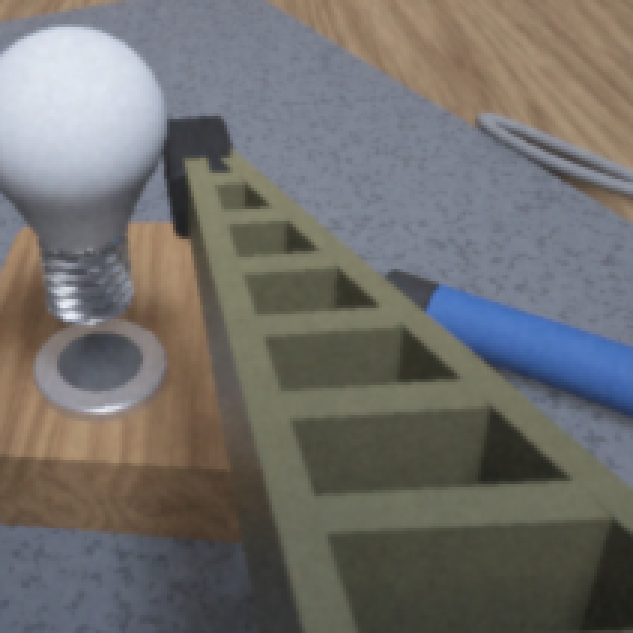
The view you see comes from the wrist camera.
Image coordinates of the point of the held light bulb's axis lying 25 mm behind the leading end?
[77, 185]
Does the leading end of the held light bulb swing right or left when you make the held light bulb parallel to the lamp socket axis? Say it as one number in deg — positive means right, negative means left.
0.0
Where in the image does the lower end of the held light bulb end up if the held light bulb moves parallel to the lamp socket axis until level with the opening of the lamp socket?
[98, 372]
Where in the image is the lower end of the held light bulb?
[90, 299]
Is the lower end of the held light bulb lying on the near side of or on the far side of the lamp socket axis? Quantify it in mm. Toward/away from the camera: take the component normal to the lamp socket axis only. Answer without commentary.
Near side, 3.4 mm
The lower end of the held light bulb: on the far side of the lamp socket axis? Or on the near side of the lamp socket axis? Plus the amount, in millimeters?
Near side, 3.4 mm
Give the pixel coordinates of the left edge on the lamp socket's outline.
[56, 365]
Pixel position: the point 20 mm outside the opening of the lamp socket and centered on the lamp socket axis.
[90, 280]
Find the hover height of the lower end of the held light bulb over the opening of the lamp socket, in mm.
18.1 mm
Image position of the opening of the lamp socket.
[99, 360]
